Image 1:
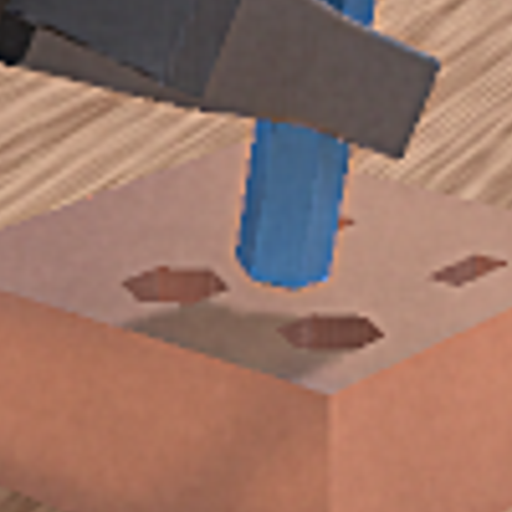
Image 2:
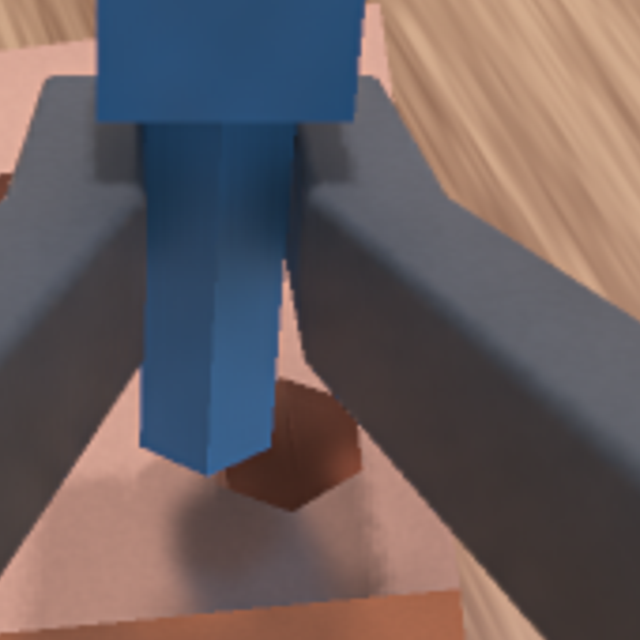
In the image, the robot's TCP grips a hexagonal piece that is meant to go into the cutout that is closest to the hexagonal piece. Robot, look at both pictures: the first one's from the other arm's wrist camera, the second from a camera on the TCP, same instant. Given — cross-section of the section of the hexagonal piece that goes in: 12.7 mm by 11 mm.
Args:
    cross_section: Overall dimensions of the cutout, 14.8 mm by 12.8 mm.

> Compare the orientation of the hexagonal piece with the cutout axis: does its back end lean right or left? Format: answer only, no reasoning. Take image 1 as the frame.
Right
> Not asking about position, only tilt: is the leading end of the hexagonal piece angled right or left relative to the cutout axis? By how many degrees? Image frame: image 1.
Left, 9 degrees
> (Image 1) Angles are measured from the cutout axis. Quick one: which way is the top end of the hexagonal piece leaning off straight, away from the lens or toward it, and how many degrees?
Toward the lens, 4°
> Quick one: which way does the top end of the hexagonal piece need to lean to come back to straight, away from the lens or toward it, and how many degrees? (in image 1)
Away from the lens, 4°
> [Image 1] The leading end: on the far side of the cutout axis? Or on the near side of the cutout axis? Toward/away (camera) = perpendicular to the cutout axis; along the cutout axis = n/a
Far side
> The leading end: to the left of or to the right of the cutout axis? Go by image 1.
Left
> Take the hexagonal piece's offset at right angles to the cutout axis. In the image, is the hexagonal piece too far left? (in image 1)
Yes
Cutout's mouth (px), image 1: x=331, y=332
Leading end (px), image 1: x=281, y=271
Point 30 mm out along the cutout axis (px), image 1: x=331, y=109
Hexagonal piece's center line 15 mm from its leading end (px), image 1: x=298, y=164
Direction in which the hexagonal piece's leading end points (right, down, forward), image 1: [-0.15, 0.81, 0.56]
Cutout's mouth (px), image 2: x=286, y=443
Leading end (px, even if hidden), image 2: x=204, y=422
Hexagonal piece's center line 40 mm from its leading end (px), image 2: x=219, y=71
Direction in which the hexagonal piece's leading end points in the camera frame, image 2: [0.00, 0.73, 0.69]
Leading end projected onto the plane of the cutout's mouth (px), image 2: x=215, y=474
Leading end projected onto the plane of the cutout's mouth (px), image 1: x=281, y=326
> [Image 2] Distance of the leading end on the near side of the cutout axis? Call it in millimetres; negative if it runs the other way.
2
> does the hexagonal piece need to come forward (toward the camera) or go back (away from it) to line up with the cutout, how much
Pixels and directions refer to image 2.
back, 2 mm
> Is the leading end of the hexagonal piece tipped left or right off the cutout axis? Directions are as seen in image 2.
Left
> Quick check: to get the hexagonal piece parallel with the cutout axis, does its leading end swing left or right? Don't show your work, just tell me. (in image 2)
Right
